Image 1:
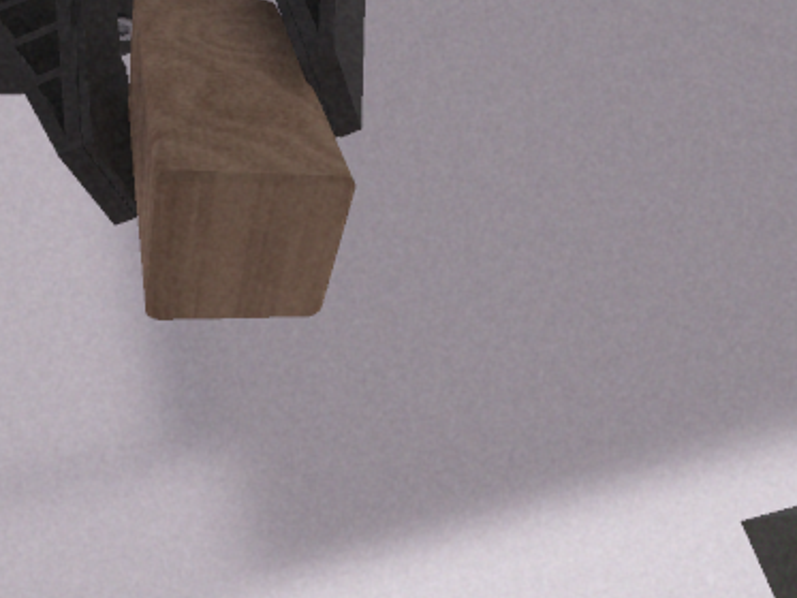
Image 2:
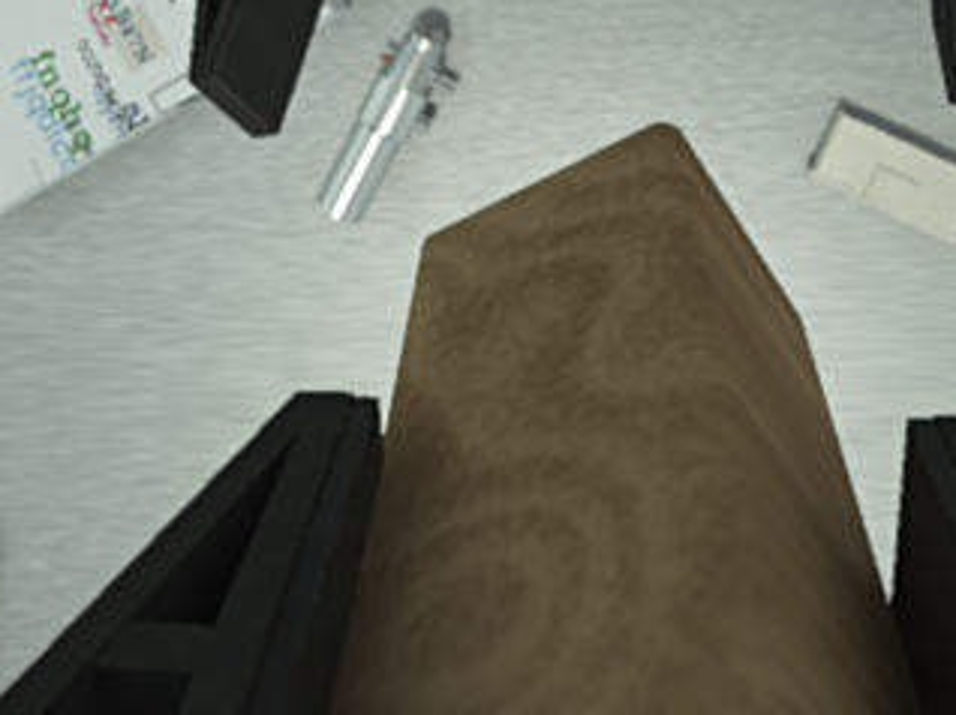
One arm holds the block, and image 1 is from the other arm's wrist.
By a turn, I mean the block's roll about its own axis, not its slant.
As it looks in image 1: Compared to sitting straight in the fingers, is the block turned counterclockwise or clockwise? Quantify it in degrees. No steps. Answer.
Clockwise, 30 degrees
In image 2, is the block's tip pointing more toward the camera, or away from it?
Away
